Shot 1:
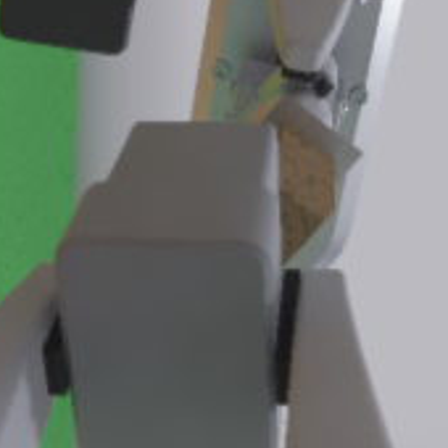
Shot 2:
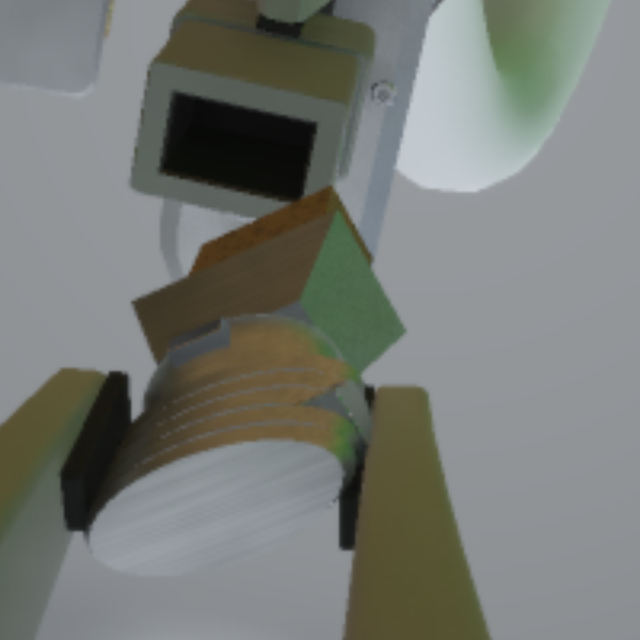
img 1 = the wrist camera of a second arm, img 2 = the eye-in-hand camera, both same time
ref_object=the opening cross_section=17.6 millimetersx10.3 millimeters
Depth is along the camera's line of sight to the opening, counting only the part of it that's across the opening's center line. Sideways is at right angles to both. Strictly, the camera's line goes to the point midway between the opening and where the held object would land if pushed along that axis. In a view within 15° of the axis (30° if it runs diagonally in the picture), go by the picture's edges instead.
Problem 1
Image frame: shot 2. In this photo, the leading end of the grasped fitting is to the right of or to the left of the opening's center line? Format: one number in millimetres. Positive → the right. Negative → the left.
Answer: 9.9
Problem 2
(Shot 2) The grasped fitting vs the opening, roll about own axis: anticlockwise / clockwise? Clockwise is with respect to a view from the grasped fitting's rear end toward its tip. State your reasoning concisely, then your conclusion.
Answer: Across its tip, its midline runs from (234, 267) to (344, 217)
Matched to the opening, that would run from (227, 229) to (350, 256)
So it's rolled about 39° anticlockwise
Answer: Anticlockwise
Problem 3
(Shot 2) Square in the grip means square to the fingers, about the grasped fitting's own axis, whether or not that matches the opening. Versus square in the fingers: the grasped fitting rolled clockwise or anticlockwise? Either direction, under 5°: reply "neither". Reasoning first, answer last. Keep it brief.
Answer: Across its tip, its midline runs from (234, 267) to (344, 217)
Square in the fingers, that would run from (226, 240) to (351, 245)
So it's rolled about 28° anticlockwise
Answer: Anticlockwise
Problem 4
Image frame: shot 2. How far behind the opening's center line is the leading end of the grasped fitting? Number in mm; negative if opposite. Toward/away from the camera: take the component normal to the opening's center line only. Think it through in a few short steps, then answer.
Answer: Shot 2: tip at (289, 243), opening at (236, 148)
Shot 1: tip at (266, 240), opening at (208, 213)
Let g be the gap along the axis, d the offset away from shot 2's camera, and s the offset to the right in shot 2
s ≈ 9.9 mm
In shot 2 it looks 7.6 mm out along the axis: 0.35 g + 0.93 d - 0.08 s = 7.6
In shot 1 it looks 8.8 mm across the axis (right is positive): 0.91 d + 0.41 s = 8.8
Solving: g = 10.1 mm, d = 5.2 mm
Answer: 5.2
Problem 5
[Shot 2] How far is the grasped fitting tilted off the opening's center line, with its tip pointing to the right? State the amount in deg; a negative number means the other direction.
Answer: 0
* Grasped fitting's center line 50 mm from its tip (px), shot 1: (284, 114)
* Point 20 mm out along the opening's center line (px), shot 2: (210, 205)
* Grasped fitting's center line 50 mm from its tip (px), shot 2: (225, 465)
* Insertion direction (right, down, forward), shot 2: [0.02, -0.22, 0.98]
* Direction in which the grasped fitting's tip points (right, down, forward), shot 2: [0.02, -0.22, 0.98]
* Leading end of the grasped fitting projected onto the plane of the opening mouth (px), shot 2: (297, 212)
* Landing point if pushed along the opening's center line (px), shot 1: (261, 275)
